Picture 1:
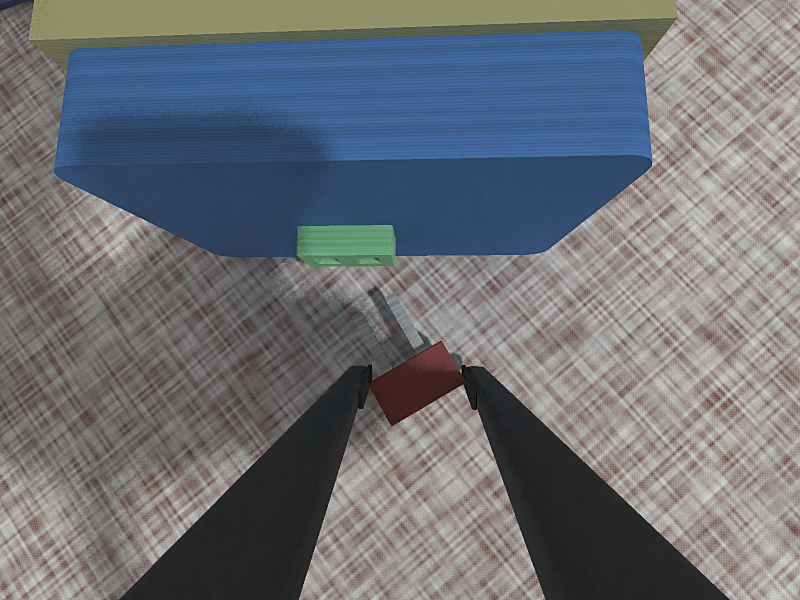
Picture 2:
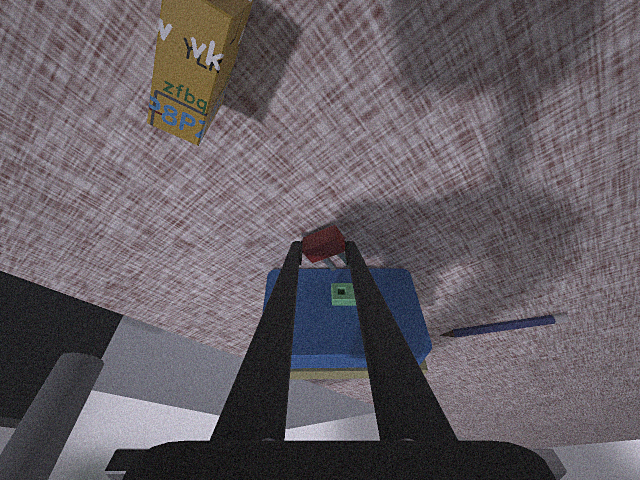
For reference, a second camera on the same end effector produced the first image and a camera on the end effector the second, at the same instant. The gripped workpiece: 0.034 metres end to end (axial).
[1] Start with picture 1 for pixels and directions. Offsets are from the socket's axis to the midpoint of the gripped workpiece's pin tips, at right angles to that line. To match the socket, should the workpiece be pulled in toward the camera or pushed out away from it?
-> Pulled in
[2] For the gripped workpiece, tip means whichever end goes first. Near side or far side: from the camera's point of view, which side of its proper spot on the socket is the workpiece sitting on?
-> Far side
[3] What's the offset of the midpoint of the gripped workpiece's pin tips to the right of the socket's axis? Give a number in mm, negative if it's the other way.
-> 7.7
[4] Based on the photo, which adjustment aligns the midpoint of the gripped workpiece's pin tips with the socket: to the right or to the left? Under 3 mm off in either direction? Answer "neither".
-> left
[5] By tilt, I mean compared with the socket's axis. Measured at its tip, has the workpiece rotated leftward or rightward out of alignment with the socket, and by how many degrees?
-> Leftward, 29.8°
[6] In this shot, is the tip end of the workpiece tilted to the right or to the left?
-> It's tilted to the left.
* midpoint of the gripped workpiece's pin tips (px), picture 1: (373, 305)
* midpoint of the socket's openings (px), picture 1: (348, 261)
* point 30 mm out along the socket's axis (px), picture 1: (345, 367)
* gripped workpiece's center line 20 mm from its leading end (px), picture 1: (404, 360)
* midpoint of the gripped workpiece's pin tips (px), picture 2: (341, 266)
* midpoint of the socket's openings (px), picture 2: (349, 290)
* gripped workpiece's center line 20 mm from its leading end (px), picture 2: (328, 250)
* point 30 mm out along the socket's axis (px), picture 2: (354, 264)
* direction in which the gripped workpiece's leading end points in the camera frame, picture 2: [0.50, 0.58, 0.64]
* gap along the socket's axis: 11.0 mm
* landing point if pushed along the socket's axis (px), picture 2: (340, 275)
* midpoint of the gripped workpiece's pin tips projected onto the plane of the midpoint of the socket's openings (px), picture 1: (373, 271)
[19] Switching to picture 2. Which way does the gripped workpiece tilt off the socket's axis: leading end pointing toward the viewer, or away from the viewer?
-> away
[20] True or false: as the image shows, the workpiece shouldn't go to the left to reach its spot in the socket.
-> True
